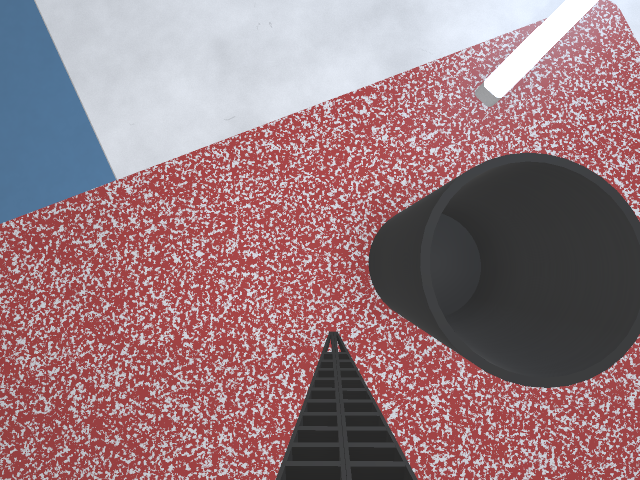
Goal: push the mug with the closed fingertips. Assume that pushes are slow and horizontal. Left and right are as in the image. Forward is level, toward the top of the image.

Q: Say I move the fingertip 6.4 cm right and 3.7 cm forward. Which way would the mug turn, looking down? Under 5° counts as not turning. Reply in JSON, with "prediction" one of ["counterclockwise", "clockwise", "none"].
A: {"prediction": "none"}
